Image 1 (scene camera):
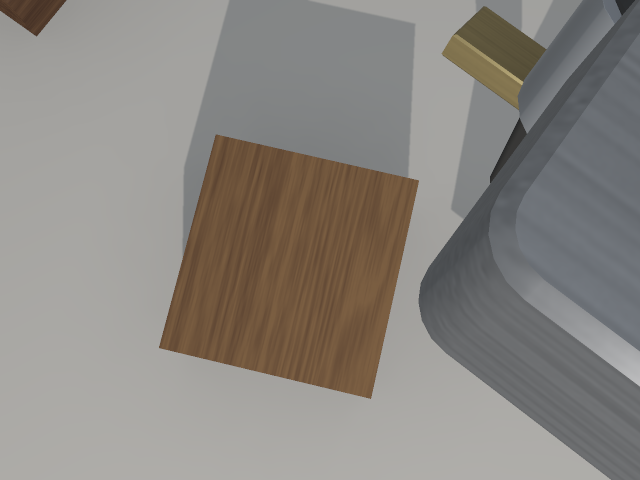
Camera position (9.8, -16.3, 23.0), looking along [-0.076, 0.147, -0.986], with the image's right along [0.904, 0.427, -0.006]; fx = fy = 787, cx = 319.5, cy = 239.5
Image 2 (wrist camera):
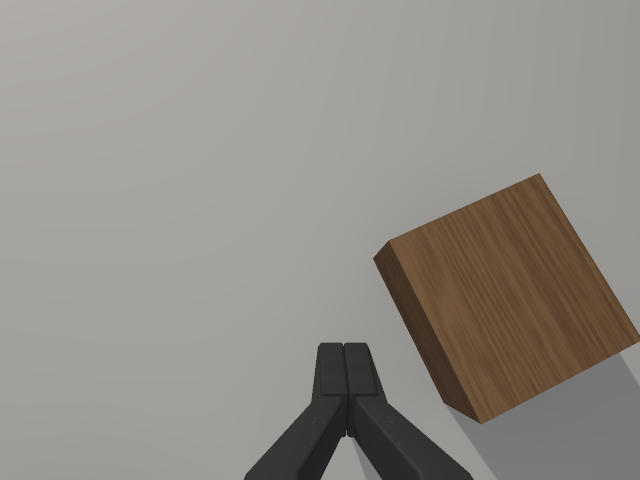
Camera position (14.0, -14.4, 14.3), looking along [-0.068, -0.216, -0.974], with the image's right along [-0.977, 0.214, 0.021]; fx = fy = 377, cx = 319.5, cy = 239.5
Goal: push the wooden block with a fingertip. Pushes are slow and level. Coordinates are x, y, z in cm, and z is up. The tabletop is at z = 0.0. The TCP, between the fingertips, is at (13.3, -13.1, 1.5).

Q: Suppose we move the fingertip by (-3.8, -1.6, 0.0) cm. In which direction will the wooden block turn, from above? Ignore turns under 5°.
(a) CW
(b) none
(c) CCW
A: a

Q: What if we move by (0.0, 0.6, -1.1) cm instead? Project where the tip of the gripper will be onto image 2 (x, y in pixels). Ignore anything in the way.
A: (344, 377)
